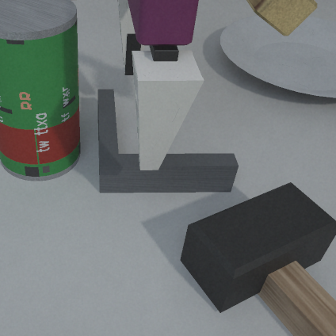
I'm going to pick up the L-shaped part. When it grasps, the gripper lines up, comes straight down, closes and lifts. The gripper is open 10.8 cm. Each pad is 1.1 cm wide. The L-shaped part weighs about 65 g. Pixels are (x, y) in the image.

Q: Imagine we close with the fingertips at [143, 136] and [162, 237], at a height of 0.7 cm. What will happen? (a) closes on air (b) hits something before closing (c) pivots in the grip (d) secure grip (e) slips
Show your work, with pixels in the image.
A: Way in: clear.
The fingers overlap it by 2.1 cm from their tips.
Width at the pads: 1.3 cm
Once gripped, the pads press on it head-on.
Weight: about 65 g
Center of mass: [137, 152], 2.6 cm horizontally from the middle of where it's gripped
The pads can hold that.
Answer: d
